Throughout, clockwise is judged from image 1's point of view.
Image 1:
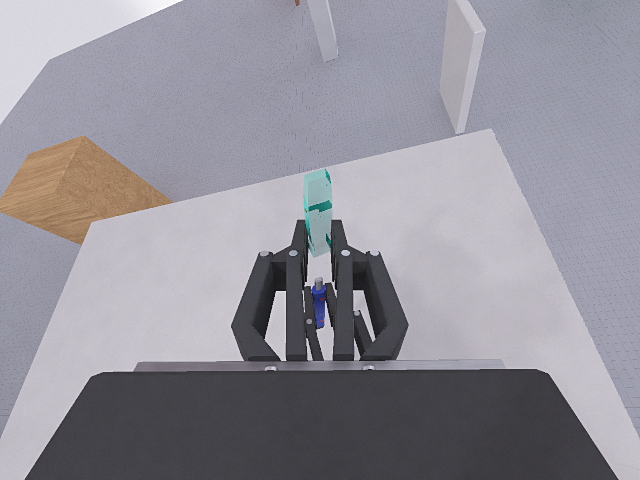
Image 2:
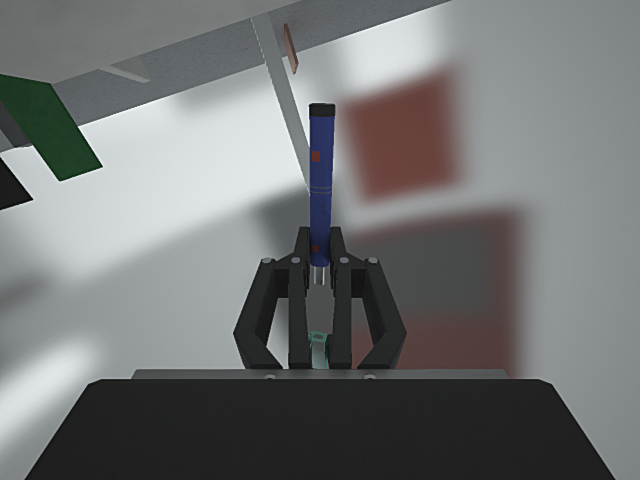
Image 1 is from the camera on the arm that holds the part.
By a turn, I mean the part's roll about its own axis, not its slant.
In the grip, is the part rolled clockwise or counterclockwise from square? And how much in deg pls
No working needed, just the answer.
24 deg counterclockwise
